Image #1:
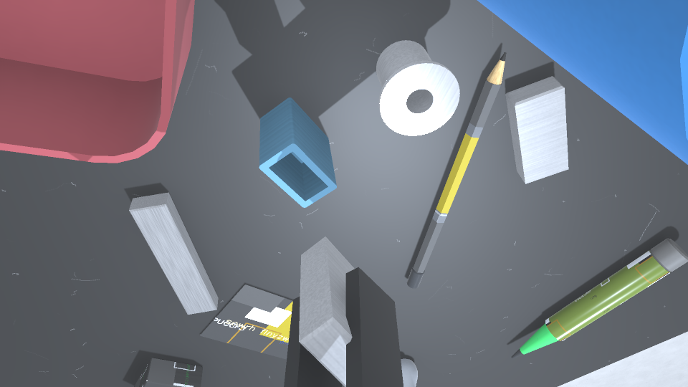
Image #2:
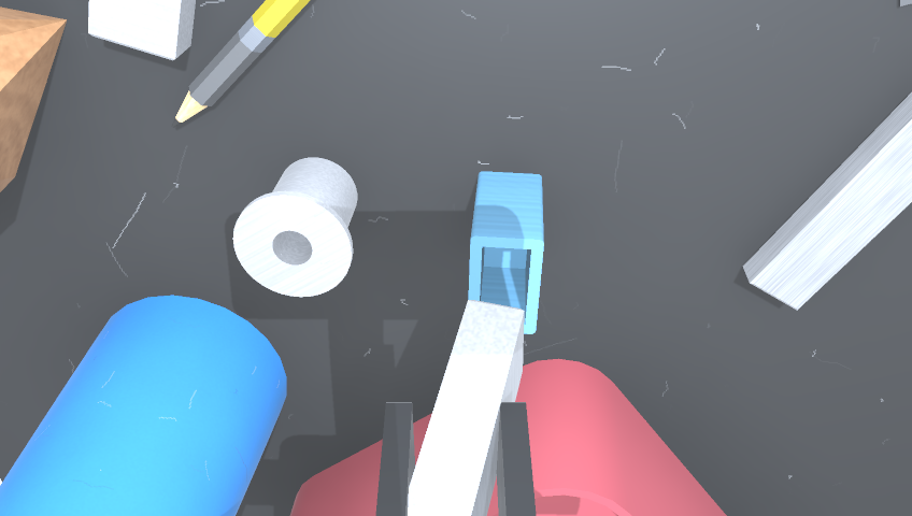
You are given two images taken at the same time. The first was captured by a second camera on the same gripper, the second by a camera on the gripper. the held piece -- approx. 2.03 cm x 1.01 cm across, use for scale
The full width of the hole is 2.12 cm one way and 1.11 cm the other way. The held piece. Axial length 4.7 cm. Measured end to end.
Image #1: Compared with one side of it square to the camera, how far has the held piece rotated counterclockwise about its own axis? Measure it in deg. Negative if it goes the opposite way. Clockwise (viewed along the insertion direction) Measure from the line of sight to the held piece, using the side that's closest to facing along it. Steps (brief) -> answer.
Across its leading end, its midline runs from [322, 273] to [343, 258]
Square to the camera, that would run from [320, 267] to [345, 264]
So it's rolled about 33° counterclockwise
=> 33
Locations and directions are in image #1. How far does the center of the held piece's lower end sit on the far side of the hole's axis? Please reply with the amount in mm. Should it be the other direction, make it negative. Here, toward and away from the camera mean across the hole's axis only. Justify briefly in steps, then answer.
Image #1: leading end at [332, 266], hole at [299, 177]
Image #2: leading end at [497, 333], hole at [504, 286]
Let g be the gap along the axis, d the offset away from image #1's camera, and s the offset to the right in image #1
s ≈ 8.2 mm
In image #1 it looks 29.8 mm out along the axis: 0.62 g + 0.78 d - 0.03 s = 29.8
In image #2 it looks 8.7 mm out along the axis: 0.57 g - 0.68 d - 0.46 s = 8.7
Solving: g = 34.8 mm, d = 10.8 mm
=> 10.8
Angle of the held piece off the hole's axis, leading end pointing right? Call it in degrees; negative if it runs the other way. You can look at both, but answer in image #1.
1
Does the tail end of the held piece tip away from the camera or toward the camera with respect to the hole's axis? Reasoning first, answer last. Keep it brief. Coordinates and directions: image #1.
If it were straight, the held piece would be seen about 49° from end-on
It's seen about 28° from end-on
Its tail end leans 49 - 28 = 21° toward the camera, so its leading end points away from the camera
=> Toward
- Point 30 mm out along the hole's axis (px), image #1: [304, 235]
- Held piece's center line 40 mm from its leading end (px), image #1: [341, 341]
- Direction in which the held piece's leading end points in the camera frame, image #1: [-0.07, -0.32, 0.94]
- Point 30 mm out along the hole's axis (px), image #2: [500, 372]
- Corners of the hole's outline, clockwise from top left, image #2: [482, 246], [531, 249], [525, 324], [478, 322]
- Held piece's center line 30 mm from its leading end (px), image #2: [455, 483]
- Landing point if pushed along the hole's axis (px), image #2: [502, 236]
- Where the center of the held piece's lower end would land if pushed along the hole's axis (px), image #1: [323, 197]
